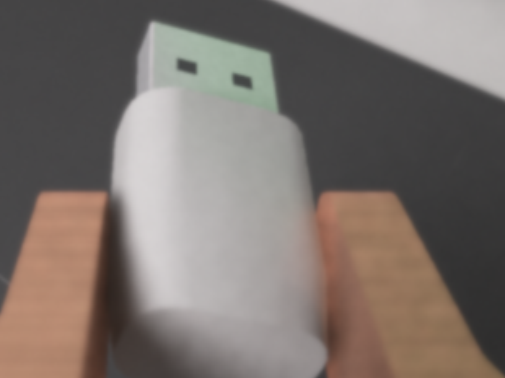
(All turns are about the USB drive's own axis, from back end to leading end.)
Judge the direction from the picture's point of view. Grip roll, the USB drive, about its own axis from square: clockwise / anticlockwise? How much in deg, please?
clockwise, 18.5°

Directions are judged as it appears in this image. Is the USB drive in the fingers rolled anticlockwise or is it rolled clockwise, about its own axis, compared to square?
clockwise

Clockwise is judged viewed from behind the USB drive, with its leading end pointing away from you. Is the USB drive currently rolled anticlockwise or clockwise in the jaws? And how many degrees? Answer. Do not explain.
clockwise, 18.5°

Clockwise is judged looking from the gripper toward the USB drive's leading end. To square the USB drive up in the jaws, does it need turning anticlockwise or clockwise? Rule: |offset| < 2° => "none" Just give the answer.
anticlockwise
